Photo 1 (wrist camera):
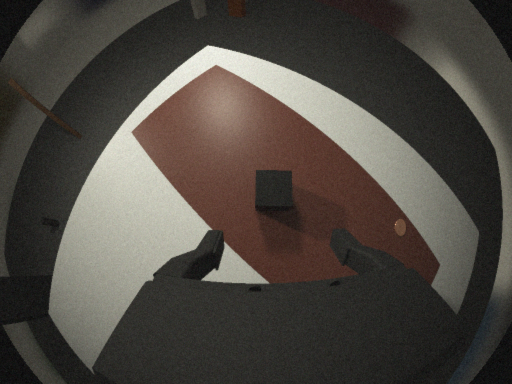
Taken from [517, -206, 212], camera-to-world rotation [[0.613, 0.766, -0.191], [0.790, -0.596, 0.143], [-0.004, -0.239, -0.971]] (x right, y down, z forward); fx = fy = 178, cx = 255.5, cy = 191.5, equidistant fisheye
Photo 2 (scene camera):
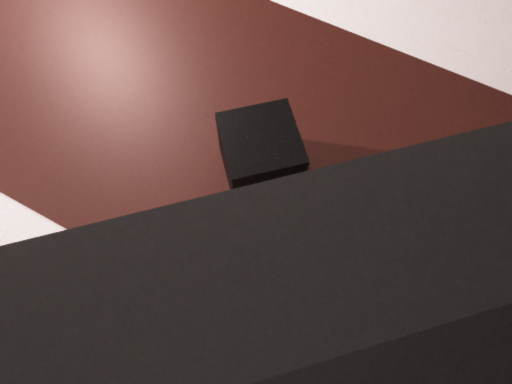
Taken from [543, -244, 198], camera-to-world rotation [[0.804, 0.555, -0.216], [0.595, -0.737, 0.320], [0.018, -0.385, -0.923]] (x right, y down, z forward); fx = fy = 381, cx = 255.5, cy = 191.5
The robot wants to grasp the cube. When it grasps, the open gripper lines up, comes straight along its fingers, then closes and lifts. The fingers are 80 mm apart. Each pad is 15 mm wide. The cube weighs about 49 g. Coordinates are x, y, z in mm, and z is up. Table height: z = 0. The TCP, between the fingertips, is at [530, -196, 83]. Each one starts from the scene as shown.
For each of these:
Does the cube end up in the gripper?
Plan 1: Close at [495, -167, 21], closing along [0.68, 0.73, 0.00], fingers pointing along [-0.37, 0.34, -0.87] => Yes.
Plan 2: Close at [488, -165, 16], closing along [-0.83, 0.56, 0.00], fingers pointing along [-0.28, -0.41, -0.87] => Yes.
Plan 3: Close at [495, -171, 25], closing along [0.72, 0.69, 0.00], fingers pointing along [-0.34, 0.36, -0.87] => Yes.
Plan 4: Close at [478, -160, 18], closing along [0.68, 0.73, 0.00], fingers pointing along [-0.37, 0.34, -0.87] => Yes.
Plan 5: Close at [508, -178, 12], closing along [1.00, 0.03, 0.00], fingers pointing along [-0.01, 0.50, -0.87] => No.
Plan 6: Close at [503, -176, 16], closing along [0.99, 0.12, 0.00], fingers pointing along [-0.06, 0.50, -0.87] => No.
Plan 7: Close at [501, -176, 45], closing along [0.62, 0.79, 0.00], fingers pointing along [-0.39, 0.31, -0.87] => No.
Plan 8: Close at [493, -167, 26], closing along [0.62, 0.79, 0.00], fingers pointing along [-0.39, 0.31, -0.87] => Yes.
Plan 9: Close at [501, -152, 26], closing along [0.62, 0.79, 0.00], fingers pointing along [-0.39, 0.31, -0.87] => Yes.
